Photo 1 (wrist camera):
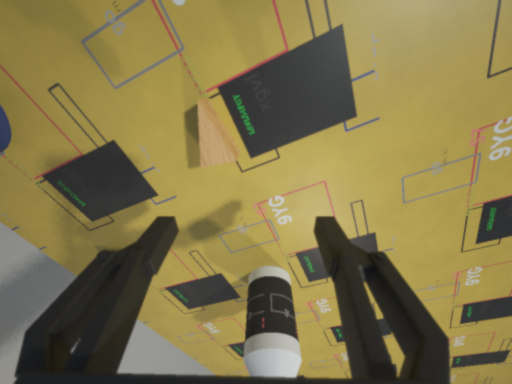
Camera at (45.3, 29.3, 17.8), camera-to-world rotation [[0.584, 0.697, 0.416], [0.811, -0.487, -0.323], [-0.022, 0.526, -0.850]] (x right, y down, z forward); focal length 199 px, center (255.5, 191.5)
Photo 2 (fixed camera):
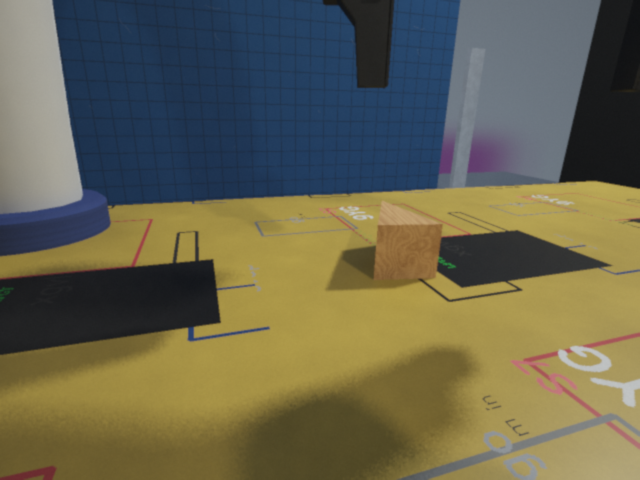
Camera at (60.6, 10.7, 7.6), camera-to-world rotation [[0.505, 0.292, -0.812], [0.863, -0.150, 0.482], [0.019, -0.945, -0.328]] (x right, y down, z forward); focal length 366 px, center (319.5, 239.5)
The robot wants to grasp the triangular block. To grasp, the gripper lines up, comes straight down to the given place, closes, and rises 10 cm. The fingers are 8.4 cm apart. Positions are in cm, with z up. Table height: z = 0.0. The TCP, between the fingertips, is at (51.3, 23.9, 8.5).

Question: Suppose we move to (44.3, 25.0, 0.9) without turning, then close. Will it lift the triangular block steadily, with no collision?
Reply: Yes

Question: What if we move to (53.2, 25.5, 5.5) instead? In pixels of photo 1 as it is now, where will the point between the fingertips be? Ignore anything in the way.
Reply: (280, 203)

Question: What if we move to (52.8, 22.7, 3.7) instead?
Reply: (248, 203)

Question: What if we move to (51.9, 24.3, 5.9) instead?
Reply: (257, 201)

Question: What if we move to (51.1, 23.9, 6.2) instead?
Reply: (245, 199)

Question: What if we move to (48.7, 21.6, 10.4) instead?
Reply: (176, 233)

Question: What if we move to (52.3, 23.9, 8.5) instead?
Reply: (254, 233)

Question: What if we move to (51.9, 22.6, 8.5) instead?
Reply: (235, 237)
